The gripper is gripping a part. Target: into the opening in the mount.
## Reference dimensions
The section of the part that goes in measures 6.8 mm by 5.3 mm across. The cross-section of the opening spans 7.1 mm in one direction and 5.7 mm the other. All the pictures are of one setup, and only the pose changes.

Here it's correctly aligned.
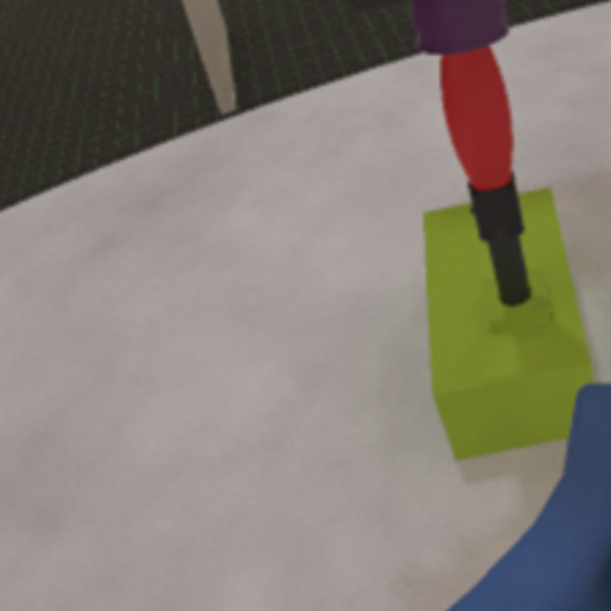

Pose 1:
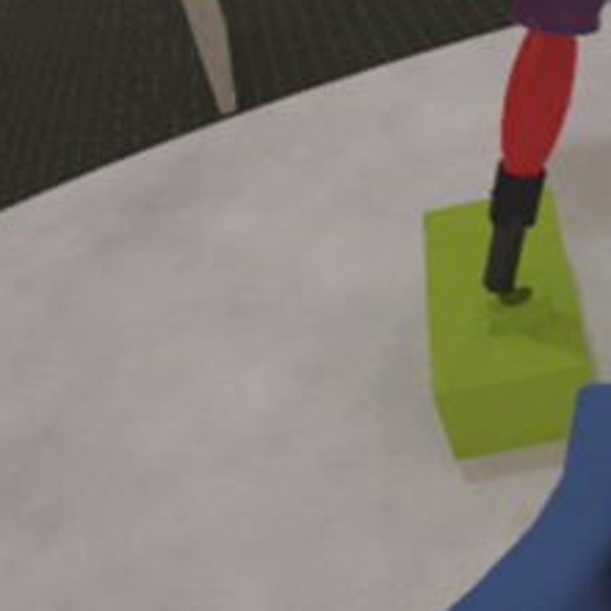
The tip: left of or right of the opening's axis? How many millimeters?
Left, 3.0 mm
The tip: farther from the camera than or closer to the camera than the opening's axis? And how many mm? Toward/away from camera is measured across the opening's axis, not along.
Closer, 0.3 mm

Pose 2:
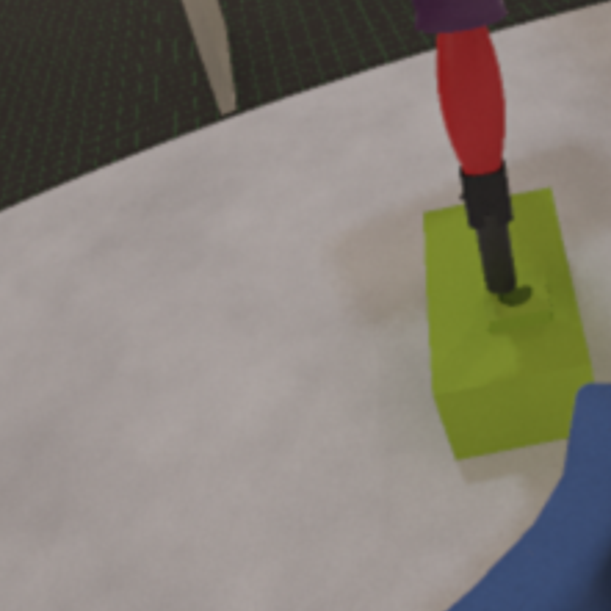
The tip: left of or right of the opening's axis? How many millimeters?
Left, 2.4 mm
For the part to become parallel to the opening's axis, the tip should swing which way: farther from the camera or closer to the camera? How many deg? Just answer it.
Farther, 3°
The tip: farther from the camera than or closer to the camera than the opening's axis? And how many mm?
Farther, 1.4 mm

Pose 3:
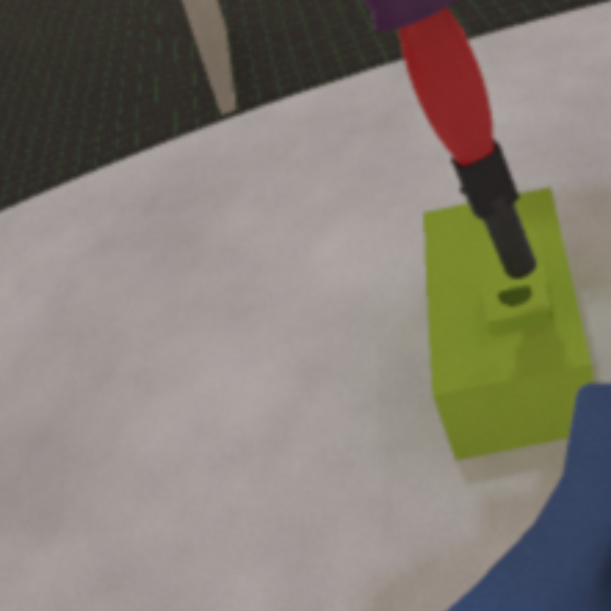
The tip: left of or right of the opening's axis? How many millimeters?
Right, 2.3 mm
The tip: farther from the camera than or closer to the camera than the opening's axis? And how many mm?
Closer, 4.2 mm
